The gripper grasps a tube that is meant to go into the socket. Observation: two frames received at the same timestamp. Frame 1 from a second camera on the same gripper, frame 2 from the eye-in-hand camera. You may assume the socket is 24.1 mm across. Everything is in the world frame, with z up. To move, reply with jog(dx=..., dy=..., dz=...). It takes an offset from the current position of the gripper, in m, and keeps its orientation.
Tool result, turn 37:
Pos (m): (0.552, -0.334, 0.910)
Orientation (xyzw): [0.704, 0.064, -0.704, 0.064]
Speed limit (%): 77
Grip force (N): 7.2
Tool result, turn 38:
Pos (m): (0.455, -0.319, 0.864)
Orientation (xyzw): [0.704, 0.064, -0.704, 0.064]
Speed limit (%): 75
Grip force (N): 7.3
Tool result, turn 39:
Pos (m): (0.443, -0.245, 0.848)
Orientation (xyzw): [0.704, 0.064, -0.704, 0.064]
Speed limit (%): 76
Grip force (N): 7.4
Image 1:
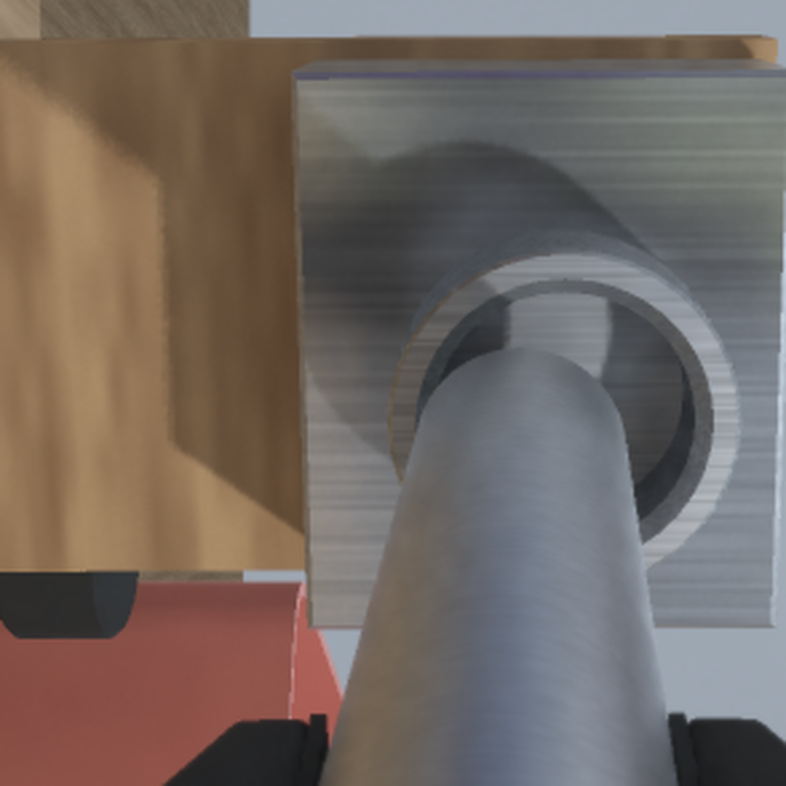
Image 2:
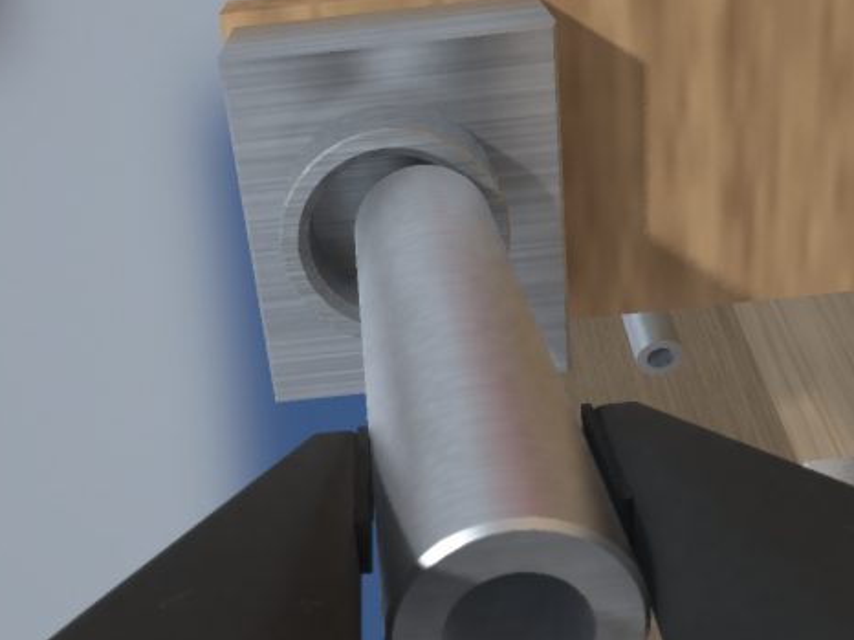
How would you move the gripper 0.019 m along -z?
jog(dx=0.000, dy=0.000, dz=-0.019)
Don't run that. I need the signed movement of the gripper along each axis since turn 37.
(-0.109, 0.089, -0.062)
